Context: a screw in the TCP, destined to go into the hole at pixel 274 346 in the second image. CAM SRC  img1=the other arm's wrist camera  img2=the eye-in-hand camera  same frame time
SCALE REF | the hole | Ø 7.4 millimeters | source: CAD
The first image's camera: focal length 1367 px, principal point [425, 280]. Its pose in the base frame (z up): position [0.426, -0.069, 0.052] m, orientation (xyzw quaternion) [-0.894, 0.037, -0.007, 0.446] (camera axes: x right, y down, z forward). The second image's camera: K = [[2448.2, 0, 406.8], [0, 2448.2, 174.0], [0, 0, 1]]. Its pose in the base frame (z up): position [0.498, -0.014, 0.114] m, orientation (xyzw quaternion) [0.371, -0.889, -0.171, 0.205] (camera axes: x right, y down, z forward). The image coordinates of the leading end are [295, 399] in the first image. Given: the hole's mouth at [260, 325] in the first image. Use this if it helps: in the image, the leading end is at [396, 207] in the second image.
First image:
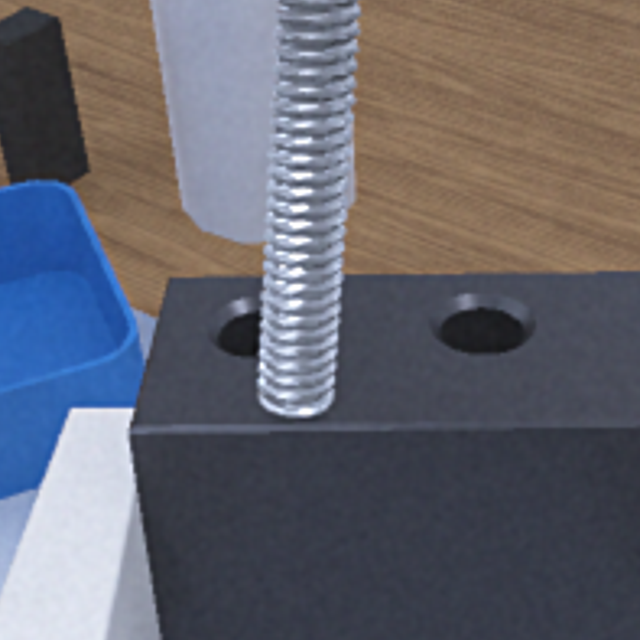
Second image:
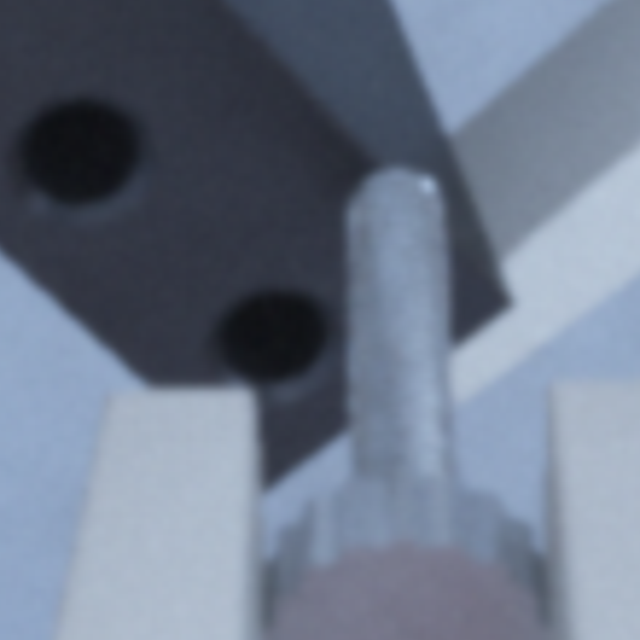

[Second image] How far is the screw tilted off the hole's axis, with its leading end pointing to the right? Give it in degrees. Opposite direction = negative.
9
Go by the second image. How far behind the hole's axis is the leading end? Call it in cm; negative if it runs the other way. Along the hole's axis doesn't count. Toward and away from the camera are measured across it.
-0.91
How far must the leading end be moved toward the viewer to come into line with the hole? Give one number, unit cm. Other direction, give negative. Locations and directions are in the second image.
-0.91
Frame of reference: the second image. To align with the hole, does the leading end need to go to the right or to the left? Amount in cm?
left, 1.02 cm
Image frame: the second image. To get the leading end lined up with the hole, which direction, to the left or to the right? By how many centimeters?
left, 1.02 cm
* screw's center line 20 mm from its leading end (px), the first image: [309, 156]
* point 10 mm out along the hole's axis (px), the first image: [251, 226]
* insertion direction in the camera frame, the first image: [0.01, 0.84, 0.55]
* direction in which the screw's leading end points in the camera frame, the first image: [-0.09, 0.90, 0.43]
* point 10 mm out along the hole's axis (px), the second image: [295, 433]
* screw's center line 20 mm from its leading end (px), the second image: [400, 386]
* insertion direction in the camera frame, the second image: [-0.18, -0.49, 0.86]
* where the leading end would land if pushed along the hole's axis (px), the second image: [390, 190]
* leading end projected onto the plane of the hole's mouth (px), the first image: [297, 421]
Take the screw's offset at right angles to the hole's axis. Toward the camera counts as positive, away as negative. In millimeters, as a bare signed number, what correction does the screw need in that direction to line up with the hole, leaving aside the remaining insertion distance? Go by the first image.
-13.4
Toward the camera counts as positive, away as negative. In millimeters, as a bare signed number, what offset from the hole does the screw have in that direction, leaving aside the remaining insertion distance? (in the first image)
13.4
